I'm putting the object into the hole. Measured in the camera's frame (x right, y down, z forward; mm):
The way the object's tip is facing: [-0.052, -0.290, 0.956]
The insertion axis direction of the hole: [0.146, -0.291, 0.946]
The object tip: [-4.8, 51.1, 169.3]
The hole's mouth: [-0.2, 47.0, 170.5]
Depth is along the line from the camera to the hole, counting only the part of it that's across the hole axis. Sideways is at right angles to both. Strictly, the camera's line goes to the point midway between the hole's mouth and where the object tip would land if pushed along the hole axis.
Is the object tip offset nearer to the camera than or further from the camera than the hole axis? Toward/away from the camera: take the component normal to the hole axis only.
further

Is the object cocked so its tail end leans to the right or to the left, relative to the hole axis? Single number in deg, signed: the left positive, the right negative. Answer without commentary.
-11

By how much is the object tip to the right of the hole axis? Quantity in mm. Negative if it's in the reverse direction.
-3.2

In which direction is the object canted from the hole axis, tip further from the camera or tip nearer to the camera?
further
